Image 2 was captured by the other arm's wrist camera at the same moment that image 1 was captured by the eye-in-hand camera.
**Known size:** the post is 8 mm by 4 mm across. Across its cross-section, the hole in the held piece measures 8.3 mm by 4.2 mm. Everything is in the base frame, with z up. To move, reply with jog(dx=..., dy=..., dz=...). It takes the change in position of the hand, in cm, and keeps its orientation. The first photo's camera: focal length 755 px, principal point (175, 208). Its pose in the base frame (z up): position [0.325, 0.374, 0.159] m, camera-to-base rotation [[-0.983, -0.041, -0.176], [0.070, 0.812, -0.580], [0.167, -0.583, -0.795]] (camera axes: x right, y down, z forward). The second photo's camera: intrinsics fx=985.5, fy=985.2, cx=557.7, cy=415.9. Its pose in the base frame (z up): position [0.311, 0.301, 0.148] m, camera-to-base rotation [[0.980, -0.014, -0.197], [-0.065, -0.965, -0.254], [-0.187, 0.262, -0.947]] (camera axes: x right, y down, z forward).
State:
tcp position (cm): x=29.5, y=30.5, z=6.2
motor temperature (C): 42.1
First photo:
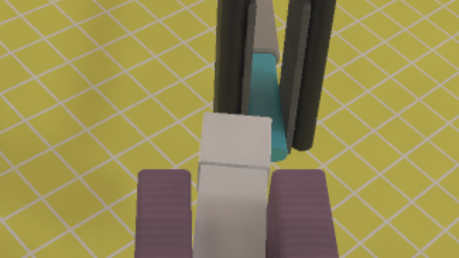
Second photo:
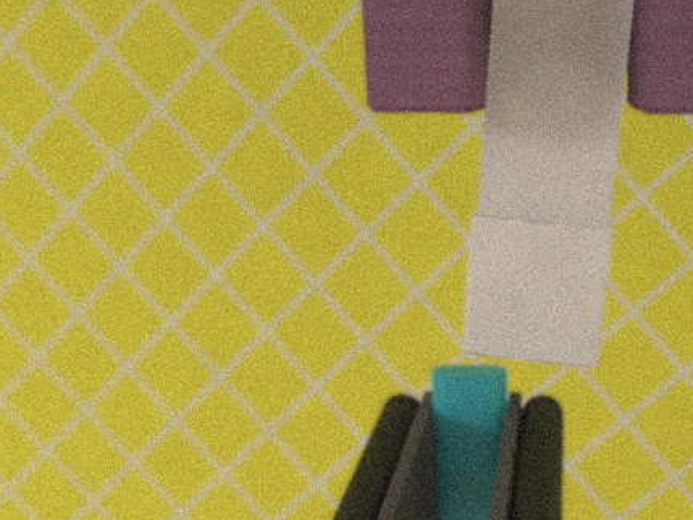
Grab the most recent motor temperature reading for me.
42.1 C
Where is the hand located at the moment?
x=29.5, y=30.5, z=6.2
